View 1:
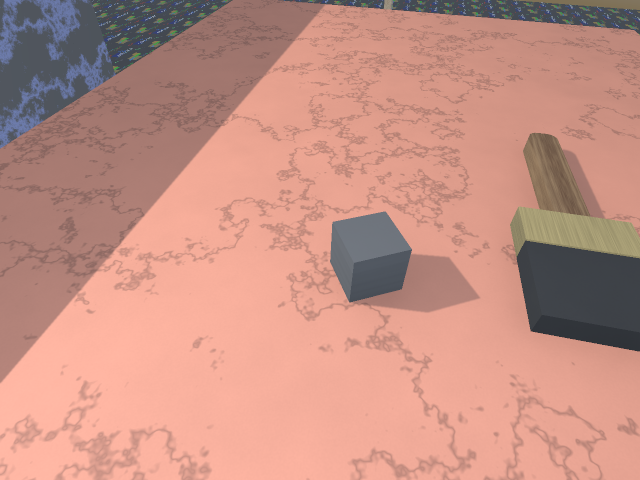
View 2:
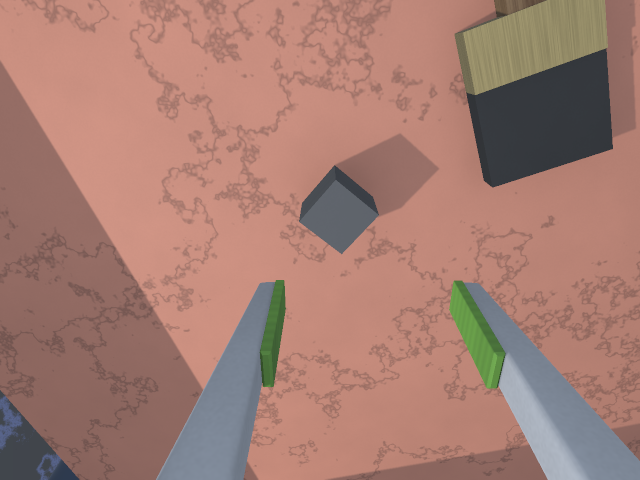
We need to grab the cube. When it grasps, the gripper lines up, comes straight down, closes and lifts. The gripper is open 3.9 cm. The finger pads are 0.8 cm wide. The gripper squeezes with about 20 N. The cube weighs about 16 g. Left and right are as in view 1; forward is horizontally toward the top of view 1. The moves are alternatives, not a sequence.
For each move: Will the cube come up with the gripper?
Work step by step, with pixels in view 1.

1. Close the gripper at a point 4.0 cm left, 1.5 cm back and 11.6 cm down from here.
Open fingertips: (274, 255) and (343, 289)
Their height above the table: 0.4 cm
Way in: a finger hits the cube at (350, 257).
Answer: No.

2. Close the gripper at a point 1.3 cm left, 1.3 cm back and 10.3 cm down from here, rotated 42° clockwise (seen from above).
Open fingertips: (353, 222) and (384, 282)
Their height above the table: 1.7 cm
Way in: clear.
The fingers overlap it by 1.0 cm from their tips.
Width at the pads: 2.6 cm
Once gripped, the pads press on it head-on.
Weight: about 16 g
Center of mass: (367, 256), 0.0 cm horizontally from the middle of where it's gripped
The pads can hold that.
Answer: Yes.

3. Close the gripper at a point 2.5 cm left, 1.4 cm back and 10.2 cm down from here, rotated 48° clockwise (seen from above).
Open fingertips: (332, 222) and (351, 283)
Their height above the table: 1.8 cm
Way in: clear.
The fingers overlap it by 0.9 cm from their tips.
Width at the pads: 2.6 cm
Once gripped, the pads press on it head-on.
Weight: about 16 g
Center of mass: (367, 256), 1.2 cm horizontally from the middle of where it's gripped
The pads can hold that.
Answer: Yes.

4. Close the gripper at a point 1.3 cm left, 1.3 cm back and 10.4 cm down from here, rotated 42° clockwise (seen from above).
Open fingertips: (354, 223) and (384, 282)
Their height above the table: 1.6 cm
Way in: clear.
The fingers overlap it by 1.0 cm from their tips.
Width at the pads: 2.6 cm
Once gripped, the pads press on it head-on.
Weight: about 16 g
Center of mass: (367, 256), 0.0 cm horizontally from the middle of where it's gripped
The pads can hold that.
Answer: Yes.

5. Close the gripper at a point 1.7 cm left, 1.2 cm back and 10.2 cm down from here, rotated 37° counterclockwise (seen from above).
Open fingertips: (316, 248) and (402, 244)
Their height above the table: 1.8 cm
Way in: clear.
The fingers overlap it by 0.8 cm from their tips.
Width at the pads: 2.7 cm
Once gripped, the pads press on it about 10° from head-on.
Weight: about 16 g
Center of mass: (367, 256), 0.2 cm horizontally from the middle of where it's gripped
The pads can hold that.
Answer: Yes.

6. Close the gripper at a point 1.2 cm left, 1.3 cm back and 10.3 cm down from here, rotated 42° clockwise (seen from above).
Open fingertips: (355, 223) and (386, 283)
Their height above the table: 1.7 cm
Way in: clear.
The fingers overlap it by 1.0 cm from their tips.
Width at the pads: 2.6 cm
Once gripped, the pads press on it head-on.
Weight: about 16 g
Center of mass: (367, 256), 0.0 cm horizontally from the middle of where it's gripped
The pads can hold that.
Answer: Yes.

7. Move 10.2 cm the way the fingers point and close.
Open fingertips: (356, 214) and (432, 245)
Their height above the table: 1.8 cm
Way in: clear.
The fingers overlap it by 0.8 cm from their tips.
They meet a corner or a slope.
That's too steep for friction to hold.
Answer: No.

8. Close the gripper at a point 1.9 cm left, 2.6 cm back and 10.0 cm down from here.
Open fingertips: (317, 249) and (398, 286)
Their height above the table: 2.0 cm
Way in: clear.
The fingers overlap it by 0.6 cm from their tips.
They meet a corner or a slope.
That's too steep for friction to hold.
Answer: No.
